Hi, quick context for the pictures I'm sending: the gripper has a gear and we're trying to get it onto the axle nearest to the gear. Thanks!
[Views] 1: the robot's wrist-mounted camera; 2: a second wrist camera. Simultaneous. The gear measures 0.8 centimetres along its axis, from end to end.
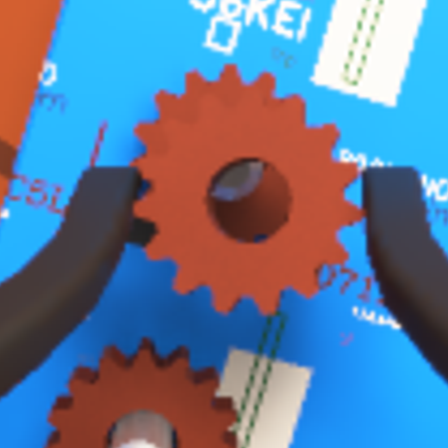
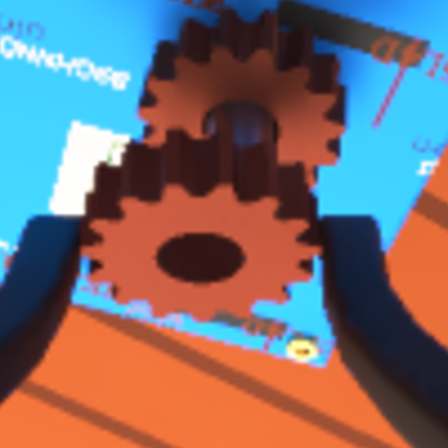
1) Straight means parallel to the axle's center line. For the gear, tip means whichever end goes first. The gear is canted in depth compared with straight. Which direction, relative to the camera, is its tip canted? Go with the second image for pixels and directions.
Toward the camera
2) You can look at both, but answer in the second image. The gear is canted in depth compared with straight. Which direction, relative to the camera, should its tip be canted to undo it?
Away from the camera
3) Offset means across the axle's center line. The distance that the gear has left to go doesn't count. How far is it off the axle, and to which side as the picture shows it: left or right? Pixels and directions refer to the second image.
3.4 mm to the left
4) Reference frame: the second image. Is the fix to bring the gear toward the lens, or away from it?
Away from the lens, 3.7 mm.
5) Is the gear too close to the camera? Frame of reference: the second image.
Yes.
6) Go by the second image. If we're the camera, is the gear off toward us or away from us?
toward us
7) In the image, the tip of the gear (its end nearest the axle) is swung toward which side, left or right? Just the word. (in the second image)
left
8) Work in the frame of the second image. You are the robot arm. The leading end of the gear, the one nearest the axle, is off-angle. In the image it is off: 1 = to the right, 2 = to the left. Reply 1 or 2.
2
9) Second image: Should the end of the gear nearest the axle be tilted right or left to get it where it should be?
right
